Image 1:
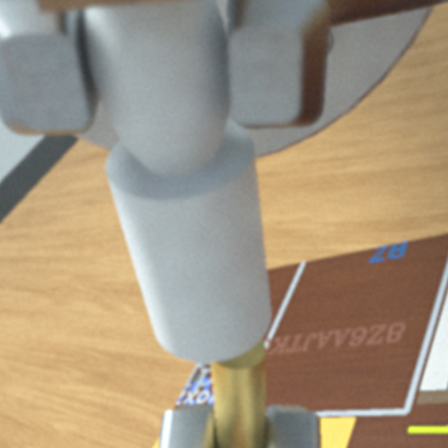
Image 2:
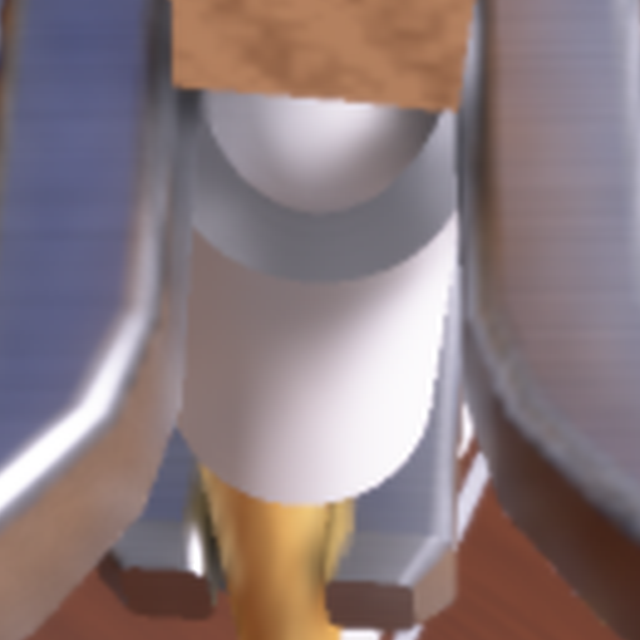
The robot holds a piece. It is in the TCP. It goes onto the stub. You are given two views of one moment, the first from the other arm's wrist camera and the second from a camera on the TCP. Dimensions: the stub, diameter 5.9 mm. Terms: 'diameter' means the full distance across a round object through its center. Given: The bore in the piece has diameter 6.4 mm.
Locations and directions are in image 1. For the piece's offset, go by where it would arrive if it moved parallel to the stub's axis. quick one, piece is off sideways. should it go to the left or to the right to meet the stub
to the right

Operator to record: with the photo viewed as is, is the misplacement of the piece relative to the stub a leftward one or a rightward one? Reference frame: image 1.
Leftward

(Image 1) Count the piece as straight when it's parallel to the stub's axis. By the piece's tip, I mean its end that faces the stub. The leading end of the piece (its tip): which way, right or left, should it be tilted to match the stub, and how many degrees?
Left, 5°

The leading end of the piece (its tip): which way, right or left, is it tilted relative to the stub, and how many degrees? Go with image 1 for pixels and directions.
Right, 5°

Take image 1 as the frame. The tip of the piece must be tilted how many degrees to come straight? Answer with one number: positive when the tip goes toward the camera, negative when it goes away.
+4°
